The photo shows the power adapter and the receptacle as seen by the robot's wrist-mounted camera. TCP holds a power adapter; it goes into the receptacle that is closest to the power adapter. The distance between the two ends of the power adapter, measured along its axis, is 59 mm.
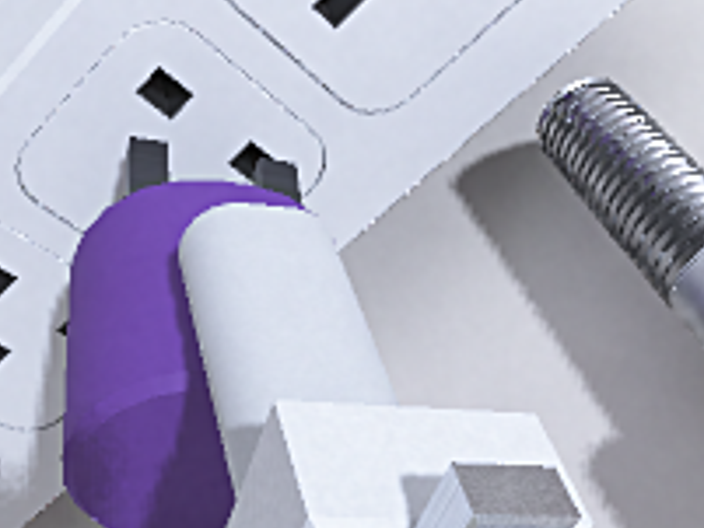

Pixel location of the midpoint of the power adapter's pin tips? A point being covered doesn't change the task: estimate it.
(197, 200)

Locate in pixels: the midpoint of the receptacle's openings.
(174, 168)

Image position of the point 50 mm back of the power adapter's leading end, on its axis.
(213, 427)

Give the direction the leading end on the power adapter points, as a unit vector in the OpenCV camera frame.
[-0.03, -0.78, 0.62]

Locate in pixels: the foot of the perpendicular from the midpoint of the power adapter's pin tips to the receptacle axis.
(179, 188)

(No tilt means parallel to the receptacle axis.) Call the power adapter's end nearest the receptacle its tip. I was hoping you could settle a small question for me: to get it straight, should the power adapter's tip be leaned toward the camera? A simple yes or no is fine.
No

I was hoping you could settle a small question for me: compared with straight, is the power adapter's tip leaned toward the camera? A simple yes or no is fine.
Yes

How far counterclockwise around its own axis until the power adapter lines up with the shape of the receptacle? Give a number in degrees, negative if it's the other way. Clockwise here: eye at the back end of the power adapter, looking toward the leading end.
-31

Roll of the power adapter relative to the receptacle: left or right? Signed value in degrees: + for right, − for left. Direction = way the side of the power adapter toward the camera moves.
-31

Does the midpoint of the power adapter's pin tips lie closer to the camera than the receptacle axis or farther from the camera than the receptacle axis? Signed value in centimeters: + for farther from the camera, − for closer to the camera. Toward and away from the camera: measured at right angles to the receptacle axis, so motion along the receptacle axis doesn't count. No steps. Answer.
0.36

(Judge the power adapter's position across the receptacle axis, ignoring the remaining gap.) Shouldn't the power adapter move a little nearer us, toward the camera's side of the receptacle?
Yes
